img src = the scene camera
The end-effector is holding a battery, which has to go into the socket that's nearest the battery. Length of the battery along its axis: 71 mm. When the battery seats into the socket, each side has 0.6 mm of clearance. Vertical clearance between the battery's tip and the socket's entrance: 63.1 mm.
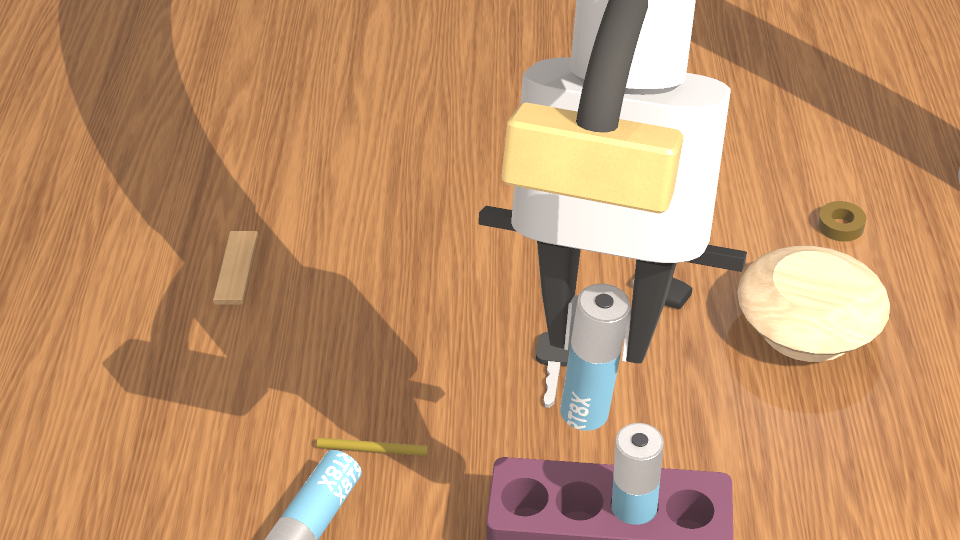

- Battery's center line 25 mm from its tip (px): (591, 374)
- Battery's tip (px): (584, 411)
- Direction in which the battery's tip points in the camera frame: [-0.06, 0.69, 0.72]
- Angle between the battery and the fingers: 23 degrees
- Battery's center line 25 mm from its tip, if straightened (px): (585, 372)
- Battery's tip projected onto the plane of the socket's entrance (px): (581, 499)
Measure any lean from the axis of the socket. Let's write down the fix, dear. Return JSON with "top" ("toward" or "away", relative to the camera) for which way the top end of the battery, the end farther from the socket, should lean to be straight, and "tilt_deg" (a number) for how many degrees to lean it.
{"top": "away", "tilt_deg": 2}
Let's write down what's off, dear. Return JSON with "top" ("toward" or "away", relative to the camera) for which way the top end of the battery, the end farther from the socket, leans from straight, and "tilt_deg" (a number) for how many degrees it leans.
{"top": "toward", "tilt_deg": 2}
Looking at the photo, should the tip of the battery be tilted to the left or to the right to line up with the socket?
To the right.
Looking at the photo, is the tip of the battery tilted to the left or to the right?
To the left.
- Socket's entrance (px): (579, 500)
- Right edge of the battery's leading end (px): (608, 414)
